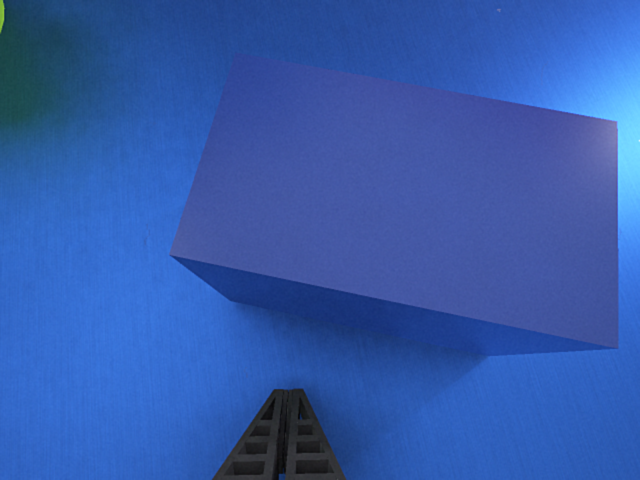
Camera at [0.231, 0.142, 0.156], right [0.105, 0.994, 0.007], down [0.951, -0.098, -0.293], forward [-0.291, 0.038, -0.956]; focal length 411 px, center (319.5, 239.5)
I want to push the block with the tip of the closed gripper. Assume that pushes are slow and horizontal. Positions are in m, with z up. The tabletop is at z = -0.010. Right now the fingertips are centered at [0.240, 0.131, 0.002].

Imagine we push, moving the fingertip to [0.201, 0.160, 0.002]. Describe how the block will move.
It slides along with almost no turn.
